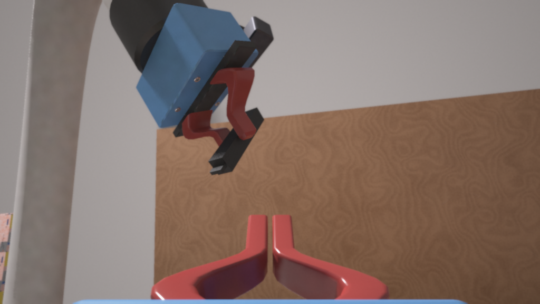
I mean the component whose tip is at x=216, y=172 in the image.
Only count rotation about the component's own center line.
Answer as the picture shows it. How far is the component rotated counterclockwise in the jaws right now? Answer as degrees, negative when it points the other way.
-23
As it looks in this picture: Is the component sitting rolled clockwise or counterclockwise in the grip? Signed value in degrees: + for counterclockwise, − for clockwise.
-23
